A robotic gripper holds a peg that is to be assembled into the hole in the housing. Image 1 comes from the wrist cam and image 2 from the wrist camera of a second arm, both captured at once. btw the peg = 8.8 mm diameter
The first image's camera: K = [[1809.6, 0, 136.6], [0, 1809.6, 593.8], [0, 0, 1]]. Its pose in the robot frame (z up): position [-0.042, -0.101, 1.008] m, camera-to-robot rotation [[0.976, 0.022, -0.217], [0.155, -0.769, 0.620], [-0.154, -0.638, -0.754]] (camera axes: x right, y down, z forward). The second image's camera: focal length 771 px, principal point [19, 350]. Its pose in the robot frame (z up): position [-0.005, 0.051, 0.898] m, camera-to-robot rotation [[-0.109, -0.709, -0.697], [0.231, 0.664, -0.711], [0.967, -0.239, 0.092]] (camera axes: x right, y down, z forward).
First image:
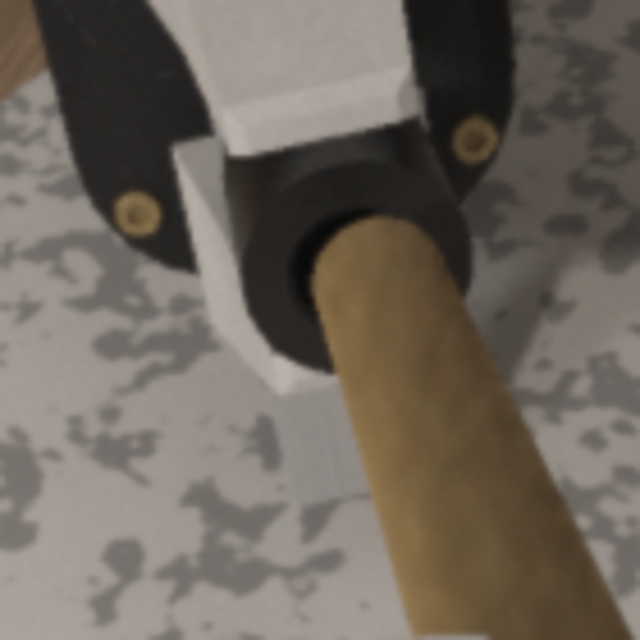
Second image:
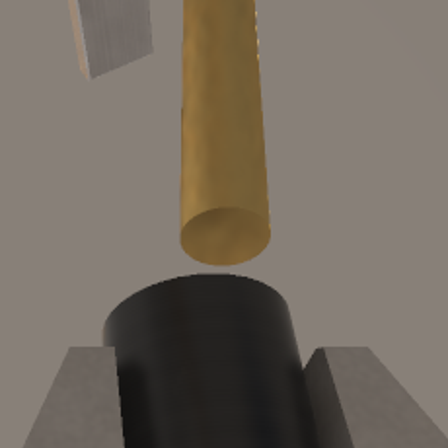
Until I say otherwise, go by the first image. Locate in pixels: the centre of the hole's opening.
[357, 272]
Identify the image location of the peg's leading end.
[378, 281]
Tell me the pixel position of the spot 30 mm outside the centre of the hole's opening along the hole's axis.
[421, 485]
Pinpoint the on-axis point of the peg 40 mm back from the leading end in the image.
[482, 546]
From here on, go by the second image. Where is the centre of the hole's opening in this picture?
[194, 330]
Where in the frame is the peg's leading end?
[224, 237]
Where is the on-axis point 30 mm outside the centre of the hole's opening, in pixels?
[161, 113]
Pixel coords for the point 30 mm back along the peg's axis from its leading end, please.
[219, 49]
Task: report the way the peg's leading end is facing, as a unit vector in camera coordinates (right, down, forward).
[-0.12, 0.84, -0.53]
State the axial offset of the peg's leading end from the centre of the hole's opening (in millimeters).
11 mm
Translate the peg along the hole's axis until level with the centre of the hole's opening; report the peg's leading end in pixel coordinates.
[241, 326]
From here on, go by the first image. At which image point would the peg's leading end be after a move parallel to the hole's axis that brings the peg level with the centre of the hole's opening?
[358, 217]
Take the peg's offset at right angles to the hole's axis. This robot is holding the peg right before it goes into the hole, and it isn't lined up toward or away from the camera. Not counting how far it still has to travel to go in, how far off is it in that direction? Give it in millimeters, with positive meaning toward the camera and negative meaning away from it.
+4 mm
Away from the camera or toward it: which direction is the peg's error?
Toward the camera.
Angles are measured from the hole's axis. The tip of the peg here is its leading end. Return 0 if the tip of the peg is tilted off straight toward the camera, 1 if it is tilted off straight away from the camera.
1
